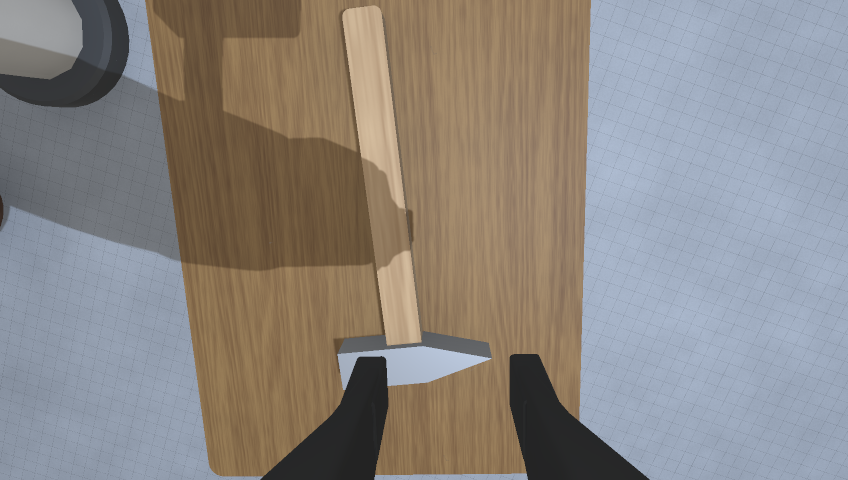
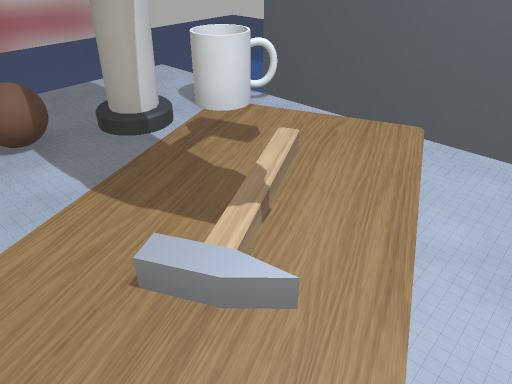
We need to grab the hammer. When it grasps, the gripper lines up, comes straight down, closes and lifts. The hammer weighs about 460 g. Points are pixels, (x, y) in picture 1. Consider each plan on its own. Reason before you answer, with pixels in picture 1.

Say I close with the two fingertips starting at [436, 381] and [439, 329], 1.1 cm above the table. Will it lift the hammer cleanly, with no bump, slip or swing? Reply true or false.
Way in: clear.
The fingers overlap it by 1.5 cm from their tips.
Width at the pads: 2.4 cm
Once gripped, the pads press on it about 10° from head-on.
Weight: about 460 g
Center of mass: [400, 338], 2.8 cm horizontally from the middle of where it's gripped
The pads can hold that.
Answer: true

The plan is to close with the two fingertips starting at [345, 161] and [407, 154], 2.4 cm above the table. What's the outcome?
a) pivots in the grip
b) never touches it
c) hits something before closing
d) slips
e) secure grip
Way in: clear.
Between the pads: nothing. They close 0.5 cm short of it.
Answer: b
